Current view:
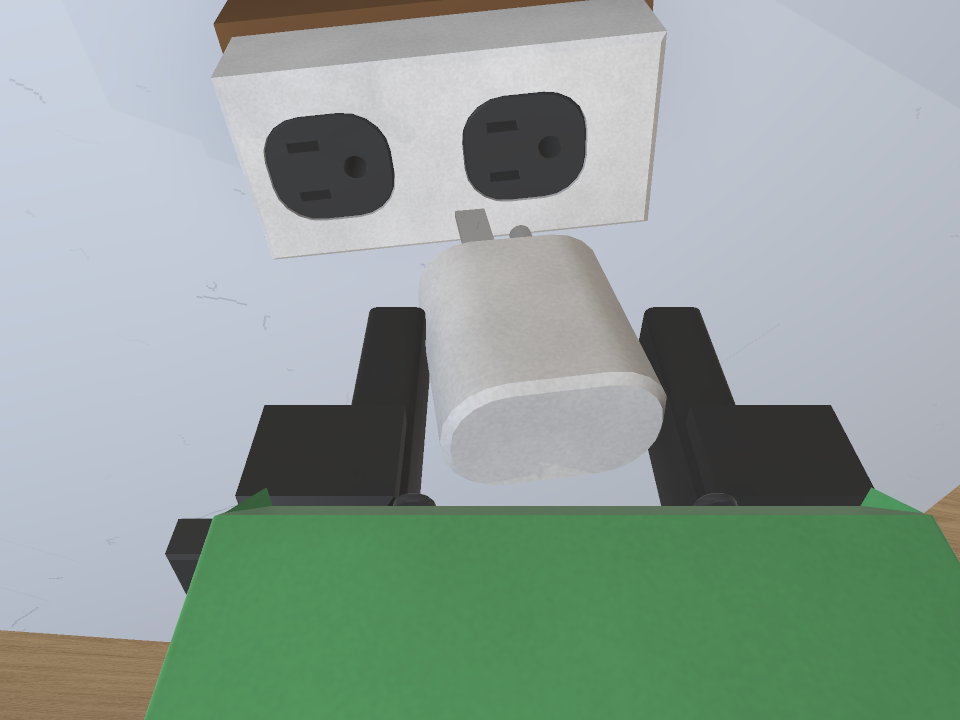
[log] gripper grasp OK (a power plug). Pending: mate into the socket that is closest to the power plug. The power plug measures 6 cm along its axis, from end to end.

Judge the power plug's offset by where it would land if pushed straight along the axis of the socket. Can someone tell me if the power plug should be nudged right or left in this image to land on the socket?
It should be nudged right.
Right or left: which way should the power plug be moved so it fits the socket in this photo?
right
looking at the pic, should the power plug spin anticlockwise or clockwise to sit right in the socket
anticlockwise
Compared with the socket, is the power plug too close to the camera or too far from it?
Too far
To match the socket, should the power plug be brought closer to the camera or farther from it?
Closer
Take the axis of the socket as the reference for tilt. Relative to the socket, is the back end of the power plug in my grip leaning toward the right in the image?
Yes
